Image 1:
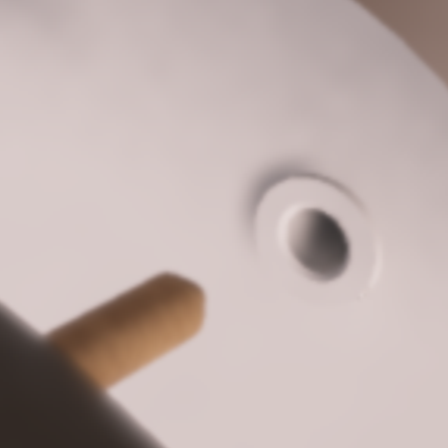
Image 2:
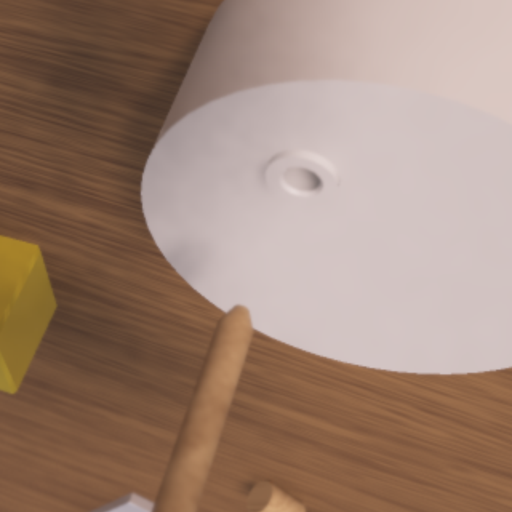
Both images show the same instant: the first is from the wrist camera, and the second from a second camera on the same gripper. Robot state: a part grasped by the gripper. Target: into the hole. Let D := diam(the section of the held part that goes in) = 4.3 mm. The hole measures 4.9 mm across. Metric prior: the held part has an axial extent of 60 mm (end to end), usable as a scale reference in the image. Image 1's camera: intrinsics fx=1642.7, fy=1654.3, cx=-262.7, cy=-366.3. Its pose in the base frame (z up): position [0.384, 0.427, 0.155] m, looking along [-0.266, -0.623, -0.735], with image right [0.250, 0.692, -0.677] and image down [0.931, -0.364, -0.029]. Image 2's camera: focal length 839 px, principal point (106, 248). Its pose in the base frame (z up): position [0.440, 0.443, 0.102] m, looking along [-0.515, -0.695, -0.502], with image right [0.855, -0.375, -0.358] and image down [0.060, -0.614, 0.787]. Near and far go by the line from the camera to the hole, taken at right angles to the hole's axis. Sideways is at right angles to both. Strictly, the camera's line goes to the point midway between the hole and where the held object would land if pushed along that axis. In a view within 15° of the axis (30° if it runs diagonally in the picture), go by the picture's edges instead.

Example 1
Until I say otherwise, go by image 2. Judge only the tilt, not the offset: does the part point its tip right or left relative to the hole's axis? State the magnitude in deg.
0.0°
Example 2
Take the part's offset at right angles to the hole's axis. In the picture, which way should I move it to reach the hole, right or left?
right
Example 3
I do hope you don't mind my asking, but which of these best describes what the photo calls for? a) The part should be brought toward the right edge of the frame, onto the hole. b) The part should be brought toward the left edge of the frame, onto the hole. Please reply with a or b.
a
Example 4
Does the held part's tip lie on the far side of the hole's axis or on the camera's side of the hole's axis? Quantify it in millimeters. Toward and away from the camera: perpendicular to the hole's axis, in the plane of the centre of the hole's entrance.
camera's side, 0.9 mm
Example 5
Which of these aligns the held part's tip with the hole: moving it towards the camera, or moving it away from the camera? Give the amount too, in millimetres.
away, 0.9 mm
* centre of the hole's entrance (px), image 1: (313, 242)
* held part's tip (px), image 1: (192, 295)
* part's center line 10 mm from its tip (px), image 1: (116, 338)
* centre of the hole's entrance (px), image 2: (300, 181)
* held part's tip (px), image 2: (241, 309)
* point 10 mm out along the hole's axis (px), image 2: (281, 241)
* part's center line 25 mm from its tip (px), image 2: (174, 509)
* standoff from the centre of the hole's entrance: 21.6 mm
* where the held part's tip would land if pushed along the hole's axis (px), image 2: (287, 173)
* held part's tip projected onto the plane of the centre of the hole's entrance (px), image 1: (327, 219)
